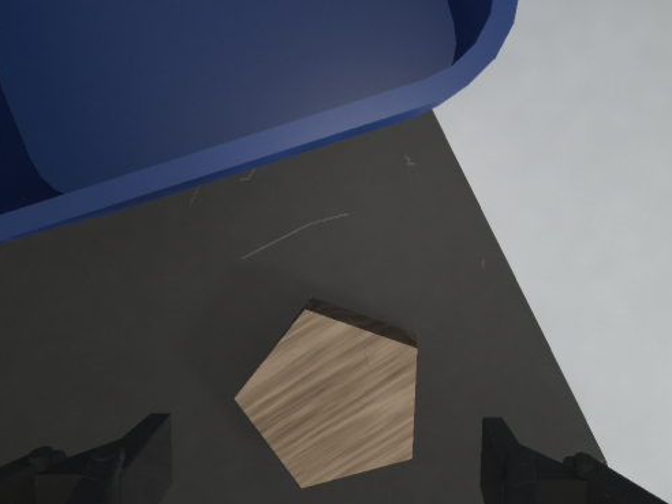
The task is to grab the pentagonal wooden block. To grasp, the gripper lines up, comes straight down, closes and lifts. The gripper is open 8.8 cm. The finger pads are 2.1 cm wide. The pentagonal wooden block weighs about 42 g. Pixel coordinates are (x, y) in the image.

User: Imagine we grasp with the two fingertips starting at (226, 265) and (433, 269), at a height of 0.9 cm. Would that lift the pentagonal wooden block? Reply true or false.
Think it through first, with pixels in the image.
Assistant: Way in: clear.
Between the pads: nothing. They close 0.5 cm to the side of it.
Answer: false
